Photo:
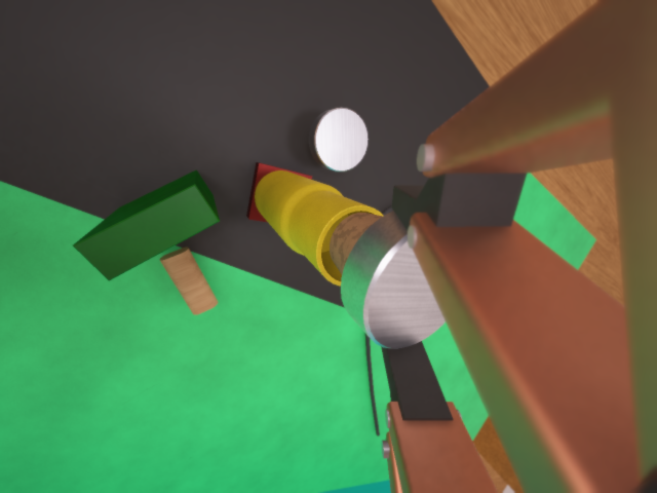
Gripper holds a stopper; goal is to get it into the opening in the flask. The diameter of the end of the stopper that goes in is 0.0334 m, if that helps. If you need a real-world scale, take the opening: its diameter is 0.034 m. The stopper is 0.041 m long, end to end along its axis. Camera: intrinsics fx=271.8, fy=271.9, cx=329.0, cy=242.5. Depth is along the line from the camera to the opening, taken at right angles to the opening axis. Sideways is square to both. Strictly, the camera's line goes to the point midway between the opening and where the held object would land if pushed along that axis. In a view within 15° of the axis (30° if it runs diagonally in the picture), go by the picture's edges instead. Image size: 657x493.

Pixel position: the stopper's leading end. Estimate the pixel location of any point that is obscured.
(356, 242)

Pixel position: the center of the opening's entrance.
(356, 248)

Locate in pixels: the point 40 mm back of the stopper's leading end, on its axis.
(424, 288)

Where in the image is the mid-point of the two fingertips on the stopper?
(404, 272)

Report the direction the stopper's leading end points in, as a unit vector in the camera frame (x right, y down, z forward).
[-0.46, -0.37, 0.80]

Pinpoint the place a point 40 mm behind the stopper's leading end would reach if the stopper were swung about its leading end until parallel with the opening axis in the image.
(420, 282)

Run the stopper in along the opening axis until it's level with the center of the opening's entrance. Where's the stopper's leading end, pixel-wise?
(354, 241)

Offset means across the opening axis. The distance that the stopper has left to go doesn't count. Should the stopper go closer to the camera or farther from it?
Farther

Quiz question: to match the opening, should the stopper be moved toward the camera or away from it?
Away from it

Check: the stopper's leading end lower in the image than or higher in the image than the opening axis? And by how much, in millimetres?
higher, 2.3 mm

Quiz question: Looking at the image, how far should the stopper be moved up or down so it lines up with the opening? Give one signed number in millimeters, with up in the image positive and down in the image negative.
-2.3 mm

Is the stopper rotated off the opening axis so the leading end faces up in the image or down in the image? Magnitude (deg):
up, 1 deg

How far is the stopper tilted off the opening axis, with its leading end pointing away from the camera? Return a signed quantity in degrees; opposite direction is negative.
-5

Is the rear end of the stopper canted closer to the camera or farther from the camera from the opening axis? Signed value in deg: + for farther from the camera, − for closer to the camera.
+5
